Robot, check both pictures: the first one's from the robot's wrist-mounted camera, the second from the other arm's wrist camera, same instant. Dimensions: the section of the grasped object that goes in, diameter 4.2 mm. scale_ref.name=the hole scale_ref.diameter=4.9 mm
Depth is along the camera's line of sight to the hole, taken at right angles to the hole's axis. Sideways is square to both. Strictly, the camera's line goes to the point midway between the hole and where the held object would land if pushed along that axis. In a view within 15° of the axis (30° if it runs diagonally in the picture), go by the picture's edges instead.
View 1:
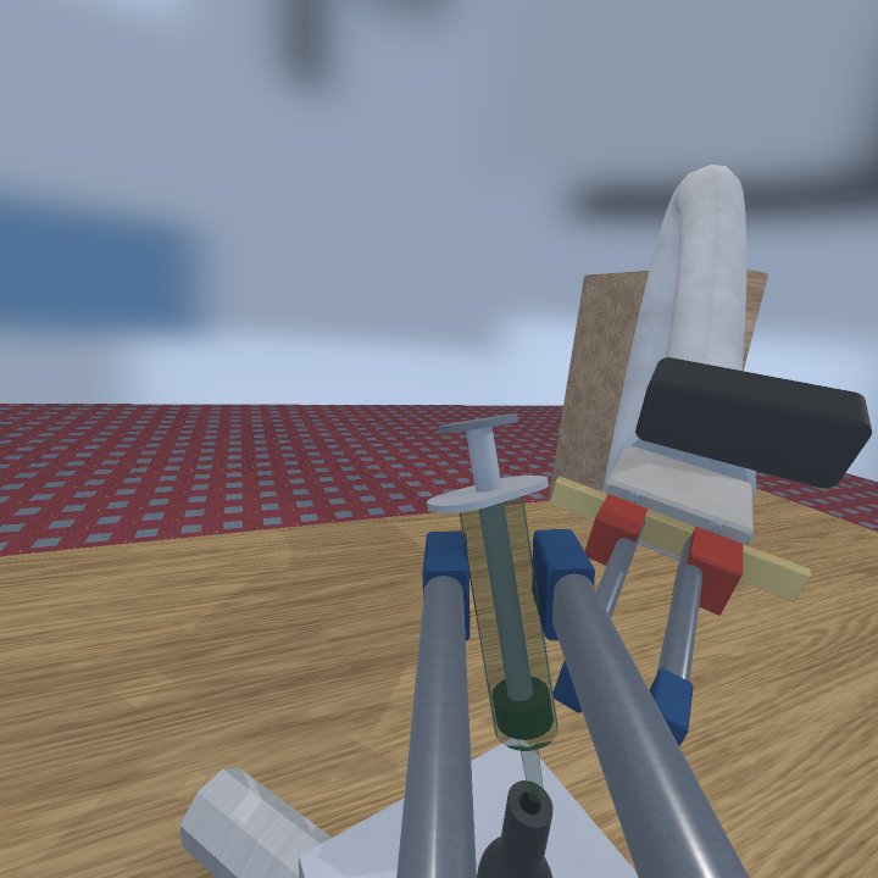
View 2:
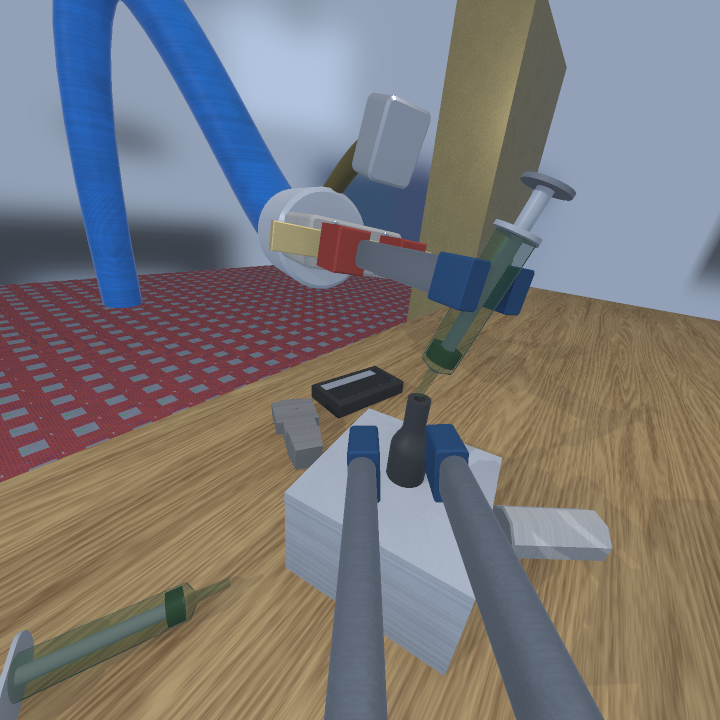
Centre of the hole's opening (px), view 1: (530, 803)
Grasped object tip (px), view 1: (536, 796)
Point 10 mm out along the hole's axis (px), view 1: (536, 768)
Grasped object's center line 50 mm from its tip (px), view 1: (502, 579)
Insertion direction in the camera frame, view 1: [-0.08, 0.96, 0.26]
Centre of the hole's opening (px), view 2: (419, 398)
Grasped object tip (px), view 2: (418, 395)
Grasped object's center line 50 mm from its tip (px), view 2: (484, 287)
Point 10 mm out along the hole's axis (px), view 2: (423, 378)
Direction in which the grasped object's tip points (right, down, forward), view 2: [-0.39, 0.81, 0.43]
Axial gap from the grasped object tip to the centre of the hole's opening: 2.1 mm
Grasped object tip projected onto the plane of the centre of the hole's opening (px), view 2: (417, 399)
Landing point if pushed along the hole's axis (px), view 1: (535, 803)
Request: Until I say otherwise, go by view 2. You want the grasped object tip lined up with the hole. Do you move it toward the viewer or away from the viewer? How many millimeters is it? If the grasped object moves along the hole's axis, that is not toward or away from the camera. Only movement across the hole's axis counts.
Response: Away, 0.9 mm
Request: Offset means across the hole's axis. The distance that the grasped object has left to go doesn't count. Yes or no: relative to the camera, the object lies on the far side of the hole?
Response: No
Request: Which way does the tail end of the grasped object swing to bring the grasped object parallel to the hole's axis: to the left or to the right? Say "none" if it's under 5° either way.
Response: Left
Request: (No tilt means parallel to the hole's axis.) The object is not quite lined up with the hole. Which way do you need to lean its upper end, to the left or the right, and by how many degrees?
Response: To the left, 18°
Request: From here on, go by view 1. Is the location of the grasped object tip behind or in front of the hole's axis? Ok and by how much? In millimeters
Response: Behind, 0.5 mm
